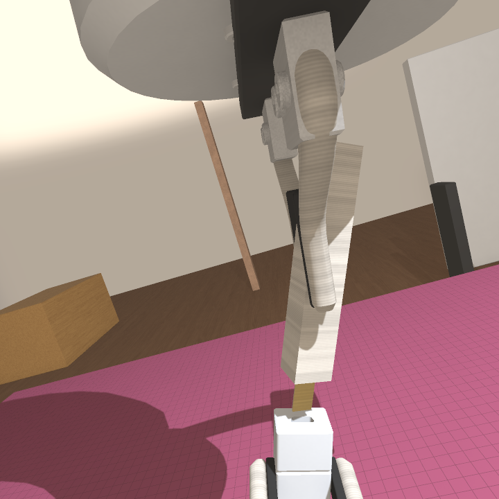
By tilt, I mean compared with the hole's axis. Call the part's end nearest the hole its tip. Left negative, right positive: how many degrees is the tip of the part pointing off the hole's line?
-5°
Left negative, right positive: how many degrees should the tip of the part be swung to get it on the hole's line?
5°
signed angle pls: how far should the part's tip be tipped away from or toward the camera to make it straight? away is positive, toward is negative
+3°
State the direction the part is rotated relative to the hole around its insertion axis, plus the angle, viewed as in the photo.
counterclockwise, 18°
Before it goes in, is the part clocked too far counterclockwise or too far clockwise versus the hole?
counterclockwise
